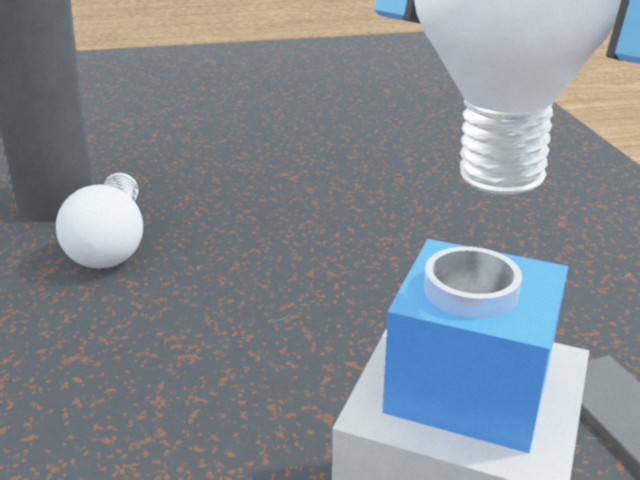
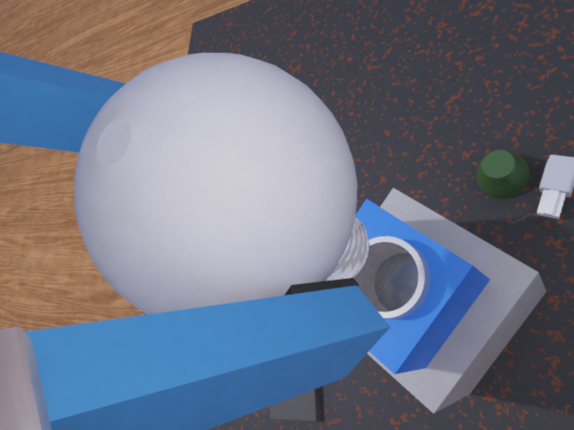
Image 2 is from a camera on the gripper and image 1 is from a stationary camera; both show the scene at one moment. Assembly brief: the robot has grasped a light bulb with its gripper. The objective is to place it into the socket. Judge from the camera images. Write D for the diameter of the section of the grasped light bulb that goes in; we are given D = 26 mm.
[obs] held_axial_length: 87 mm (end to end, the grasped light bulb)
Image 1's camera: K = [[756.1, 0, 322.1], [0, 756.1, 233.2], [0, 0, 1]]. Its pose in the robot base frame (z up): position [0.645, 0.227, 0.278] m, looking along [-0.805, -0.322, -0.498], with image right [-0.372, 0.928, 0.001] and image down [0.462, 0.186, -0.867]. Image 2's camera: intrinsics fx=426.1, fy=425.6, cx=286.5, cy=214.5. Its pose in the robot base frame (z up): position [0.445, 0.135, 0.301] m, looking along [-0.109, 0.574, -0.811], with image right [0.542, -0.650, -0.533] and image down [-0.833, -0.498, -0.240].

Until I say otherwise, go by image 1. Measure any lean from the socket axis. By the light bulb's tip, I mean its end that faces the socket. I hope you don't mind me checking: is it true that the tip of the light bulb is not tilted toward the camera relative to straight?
Yes

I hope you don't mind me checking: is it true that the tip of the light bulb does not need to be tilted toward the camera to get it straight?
No

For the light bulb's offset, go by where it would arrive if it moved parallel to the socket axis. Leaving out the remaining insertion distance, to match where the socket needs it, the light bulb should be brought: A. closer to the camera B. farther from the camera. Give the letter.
B

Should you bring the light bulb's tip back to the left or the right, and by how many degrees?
The left, 2°

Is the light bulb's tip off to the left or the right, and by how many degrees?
The right, 2°
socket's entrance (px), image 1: [473, 271]
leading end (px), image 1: [502, 175]
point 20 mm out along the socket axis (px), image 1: [479, 219]
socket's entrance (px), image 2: [383, 276]
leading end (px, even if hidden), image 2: [333, 247]
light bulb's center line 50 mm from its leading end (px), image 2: [246, 206]
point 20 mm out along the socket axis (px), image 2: [363, 269]
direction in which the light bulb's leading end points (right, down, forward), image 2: [0.49, 0.26, 0.84]
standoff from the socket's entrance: 37.1 mm
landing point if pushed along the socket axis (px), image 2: [374, 264]
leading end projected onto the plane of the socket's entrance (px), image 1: [488, 277]

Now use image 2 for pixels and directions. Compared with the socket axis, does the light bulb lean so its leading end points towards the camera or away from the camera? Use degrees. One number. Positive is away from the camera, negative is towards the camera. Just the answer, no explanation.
3
